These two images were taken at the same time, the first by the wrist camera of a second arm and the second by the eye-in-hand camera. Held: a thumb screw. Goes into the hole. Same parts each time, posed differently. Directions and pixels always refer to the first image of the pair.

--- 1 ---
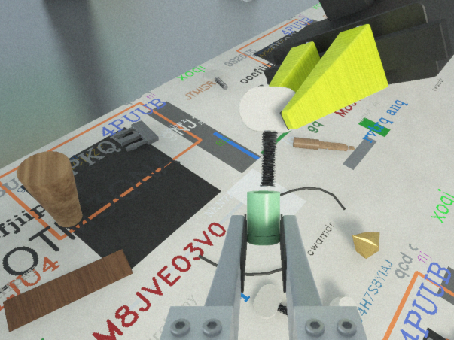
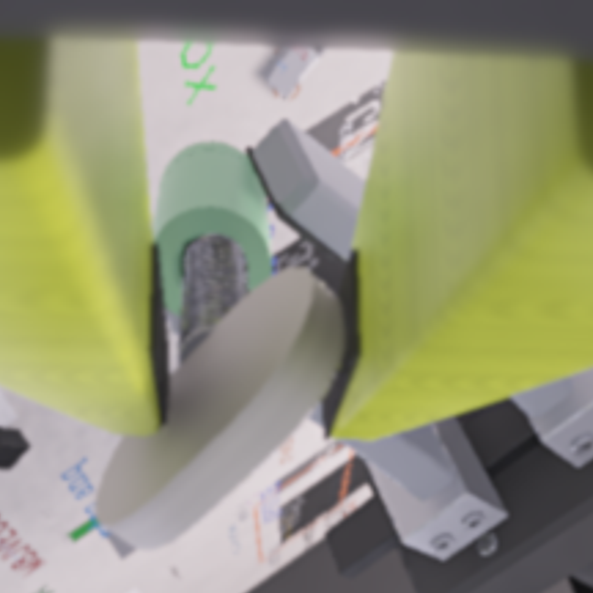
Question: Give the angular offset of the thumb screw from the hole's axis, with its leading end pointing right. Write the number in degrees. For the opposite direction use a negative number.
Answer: -3
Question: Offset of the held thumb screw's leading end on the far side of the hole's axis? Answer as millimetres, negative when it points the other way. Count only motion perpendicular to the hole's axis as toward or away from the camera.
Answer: +0.7
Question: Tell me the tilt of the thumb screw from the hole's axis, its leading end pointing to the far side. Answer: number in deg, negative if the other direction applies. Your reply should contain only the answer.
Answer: -2
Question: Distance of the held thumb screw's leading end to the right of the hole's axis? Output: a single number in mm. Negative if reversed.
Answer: +1.9
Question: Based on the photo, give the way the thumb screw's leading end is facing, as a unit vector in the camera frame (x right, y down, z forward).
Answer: [-0.05, 1.00, 0.03]

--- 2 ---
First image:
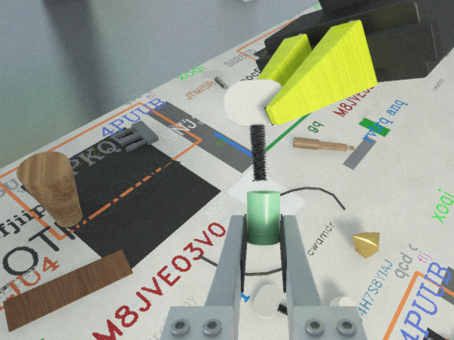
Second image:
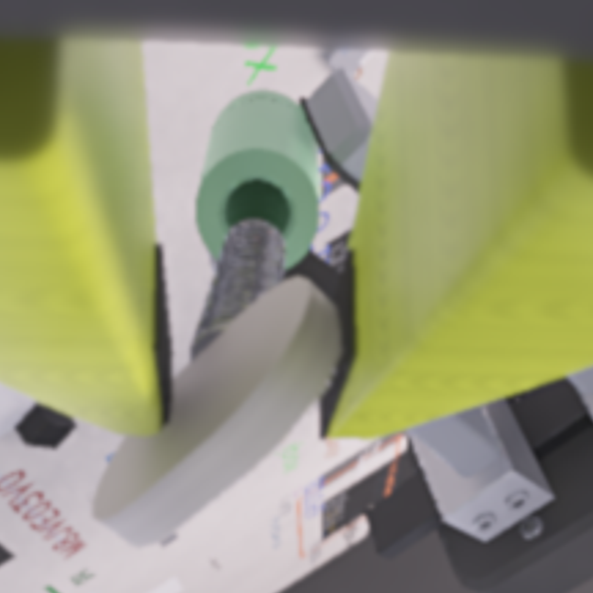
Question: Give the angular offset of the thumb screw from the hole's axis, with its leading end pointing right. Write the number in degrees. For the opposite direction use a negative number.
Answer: +3
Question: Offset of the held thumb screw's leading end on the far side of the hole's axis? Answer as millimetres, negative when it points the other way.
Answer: -1.5
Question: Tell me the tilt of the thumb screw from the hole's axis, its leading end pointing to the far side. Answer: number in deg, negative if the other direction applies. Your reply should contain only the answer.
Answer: -3
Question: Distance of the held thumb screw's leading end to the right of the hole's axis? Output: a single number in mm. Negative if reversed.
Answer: -1.6
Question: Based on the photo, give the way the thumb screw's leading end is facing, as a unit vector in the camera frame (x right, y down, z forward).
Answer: [0.05, 1.00, 0.02]

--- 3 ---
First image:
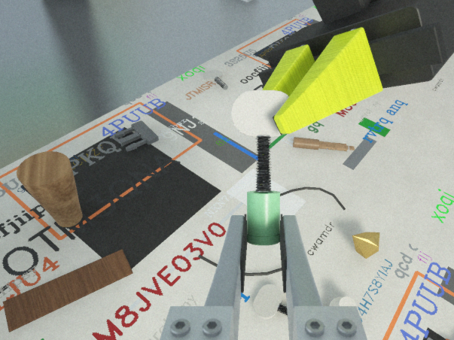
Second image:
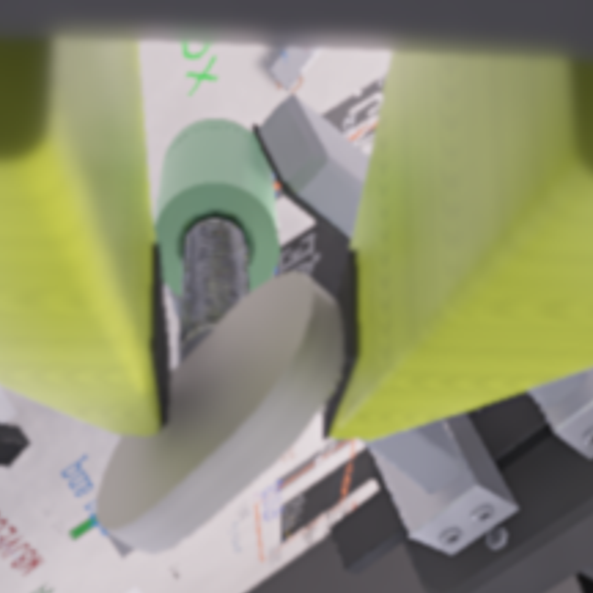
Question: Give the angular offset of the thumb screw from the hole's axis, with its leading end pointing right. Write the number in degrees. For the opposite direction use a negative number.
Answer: 0
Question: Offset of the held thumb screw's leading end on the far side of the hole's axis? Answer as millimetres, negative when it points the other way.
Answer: 0.0
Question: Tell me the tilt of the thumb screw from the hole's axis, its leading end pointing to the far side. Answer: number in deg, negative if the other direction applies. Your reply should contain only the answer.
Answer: 0
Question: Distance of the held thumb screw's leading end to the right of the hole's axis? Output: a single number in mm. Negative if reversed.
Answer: 0.0
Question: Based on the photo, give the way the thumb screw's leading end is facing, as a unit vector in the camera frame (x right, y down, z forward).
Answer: [0.00, 1.00, 0.07]

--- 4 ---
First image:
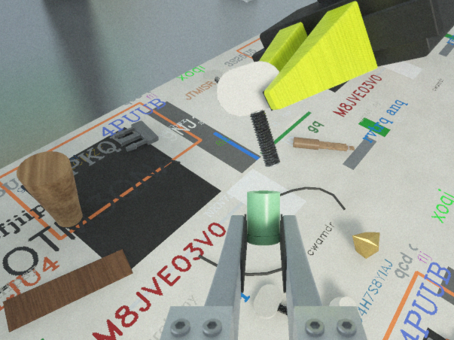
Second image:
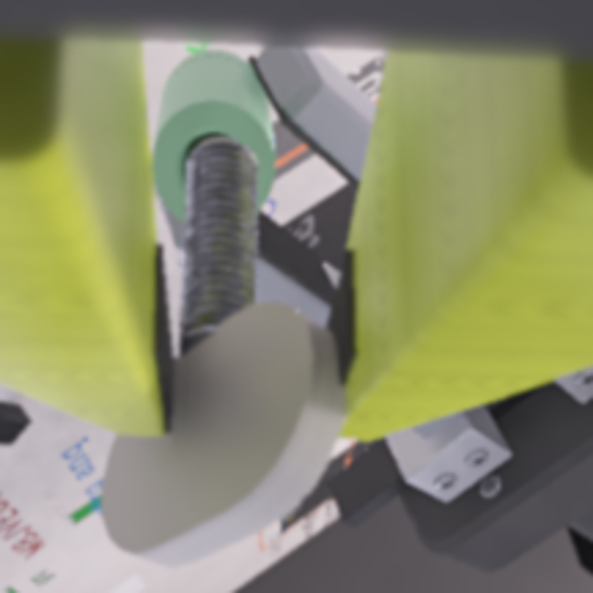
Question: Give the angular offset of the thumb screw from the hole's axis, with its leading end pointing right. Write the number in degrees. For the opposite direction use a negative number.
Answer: +17
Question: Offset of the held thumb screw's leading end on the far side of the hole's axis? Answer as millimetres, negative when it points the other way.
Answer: +2.5
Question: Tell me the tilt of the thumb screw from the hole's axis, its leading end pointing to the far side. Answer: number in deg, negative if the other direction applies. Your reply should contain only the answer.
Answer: +14
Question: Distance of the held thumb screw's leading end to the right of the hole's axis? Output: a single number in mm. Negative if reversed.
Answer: +4.5
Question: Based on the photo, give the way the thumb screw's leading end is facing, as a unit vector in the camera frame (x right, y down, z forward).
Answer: [0.29, 0.91, 0.29]

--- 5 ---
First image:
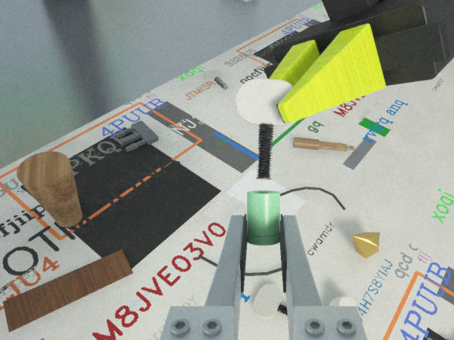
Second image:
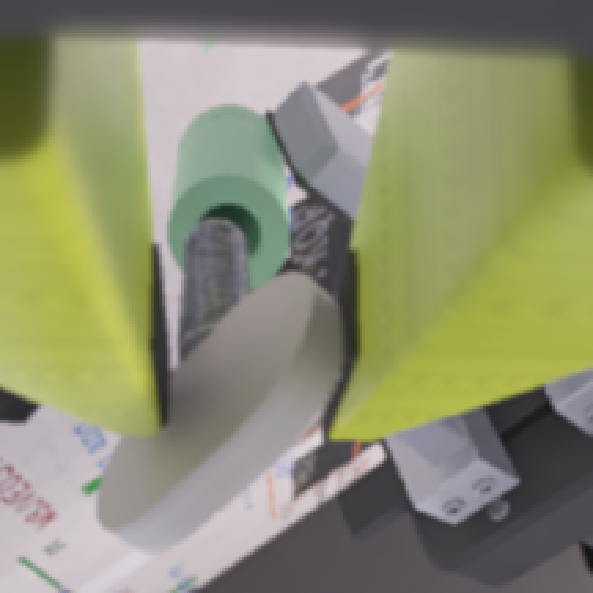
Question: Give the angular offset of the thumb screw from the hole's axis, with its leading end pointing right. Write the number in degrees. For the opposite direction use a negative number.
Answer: -3
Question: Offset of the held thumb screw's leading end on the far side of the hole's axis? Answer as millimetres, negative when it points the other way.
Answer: +2.0
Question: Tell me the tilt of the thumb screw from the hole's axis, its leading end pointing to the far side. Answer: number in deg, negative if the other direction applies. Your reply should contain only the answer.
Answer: -1
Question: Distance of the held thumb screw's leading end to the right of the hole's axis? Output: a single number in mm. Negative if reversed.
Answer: 0.0
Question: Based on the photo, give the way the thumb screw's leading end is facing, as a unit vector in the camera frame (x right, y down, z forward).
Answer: [-0.05, 1.00, 0.05]

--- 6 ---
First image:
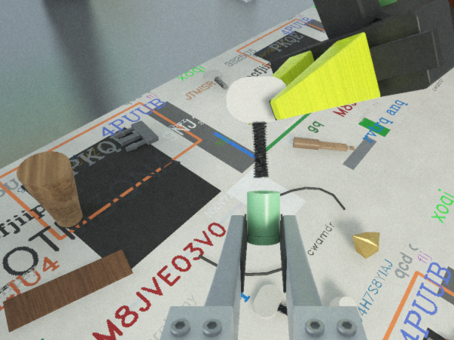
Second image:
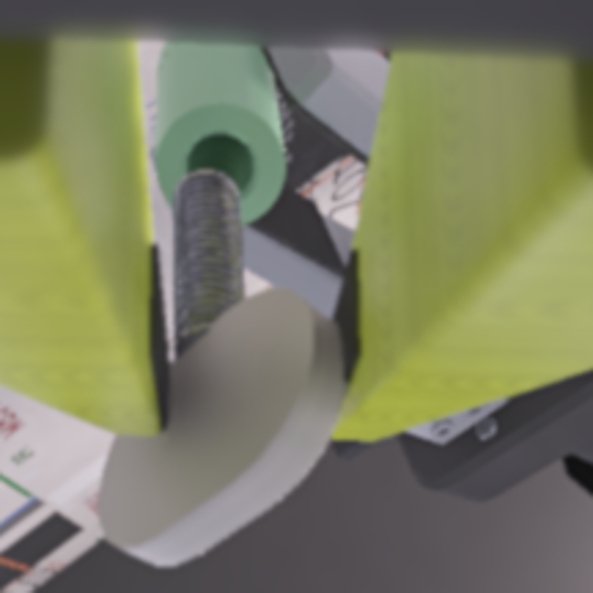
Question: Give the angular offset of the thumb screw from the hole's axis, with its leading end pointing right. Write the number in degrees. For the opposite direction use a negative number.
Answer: +2
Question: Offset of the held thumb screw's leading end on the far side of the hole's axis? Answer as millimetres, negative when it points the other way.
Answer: +1.6
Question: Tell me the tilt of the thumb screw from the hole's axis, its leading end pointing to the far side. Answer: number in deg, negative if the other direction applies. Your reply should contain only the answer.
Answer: +1
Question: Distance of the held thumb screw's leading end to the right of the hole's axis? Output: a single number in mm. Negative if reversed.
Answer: -1.1
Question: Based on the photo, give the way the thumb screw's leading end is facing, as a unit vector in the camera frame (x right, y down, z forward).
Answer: [0.04, 0.99, 0.09]
